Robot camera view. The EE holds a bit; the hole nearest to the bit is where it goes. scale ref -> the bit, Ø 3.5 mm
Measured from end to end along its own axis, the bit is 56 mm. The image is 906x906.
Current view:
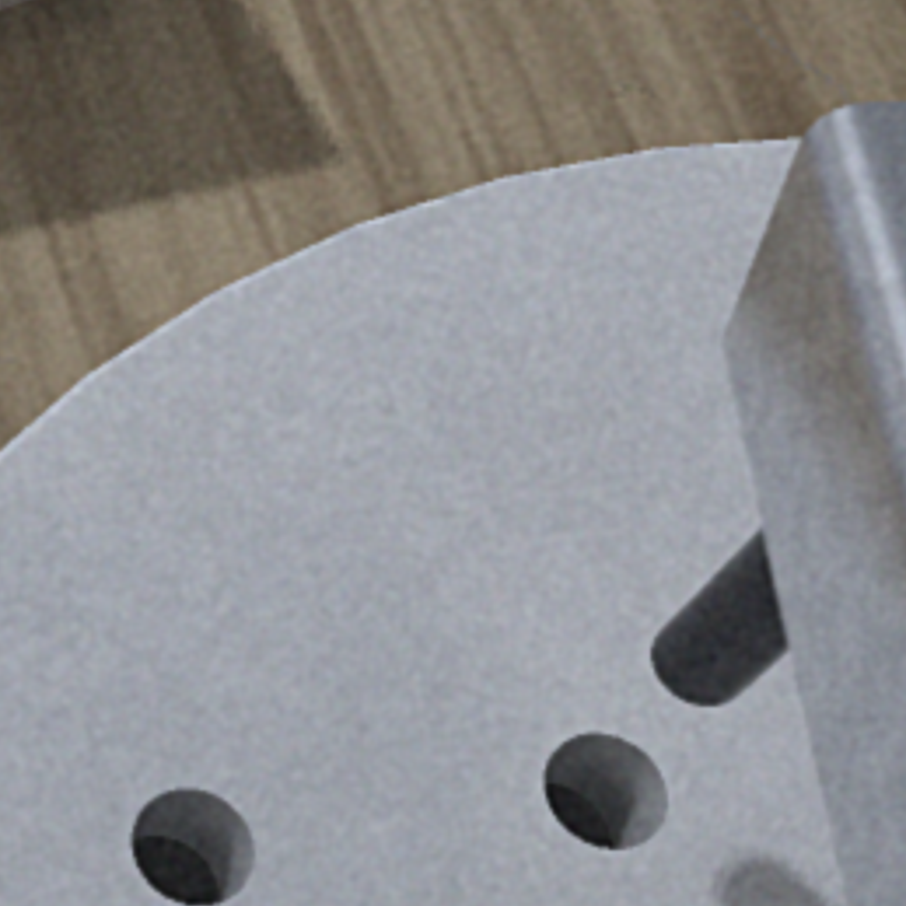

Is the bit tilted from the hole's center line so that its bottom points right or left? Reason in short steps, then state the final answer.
Bottom at (697, 664)
10 mm back along its center line: (797, 569)
If it were straight, that would be at (807, 559)
The difference has a component of 12.1 px left
At about 30.6 px/mm, that's 12.1 / 30.6 = 0.4 mm
Its top leans asin(0.4 / 10) = 2° that way, so its bottom points right
Final answer: right
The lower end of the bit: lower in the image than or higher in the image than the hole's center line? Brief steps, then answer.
Bottom at (697, 664), hole at (605, 790)
Gap along the axis ≈ 10.7 mm
Pushed straight in, it lands at (599, 756)
Its miss has a component of 34.7 px up in the image
Scale that way ≈ 24.75 px/mm
Offset = 34.7 / 24.75 = 1.4 mm
Final answer: higher
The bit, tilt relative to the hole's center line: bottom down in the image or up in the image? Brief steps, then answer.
Bottom at (697, 664)
10 mm back along its center line: (797, 569)
If it were straight, that would be at (807, 559)
The difference has a component of 9.8 px down in the image
At about 28.8 px/mm, that's 9.8 / 28.8 = 0.3 mm
Its top leans asin(0.3 / 10) = 2° that way, so its bottom points up in the image
Final answer: up
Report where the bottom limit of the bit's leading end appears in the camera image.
(706, 709)
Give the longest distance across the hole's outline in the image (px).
131 px
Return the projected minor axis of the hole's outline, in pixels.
108 px
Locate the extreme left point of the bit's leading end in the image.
(648, 665)
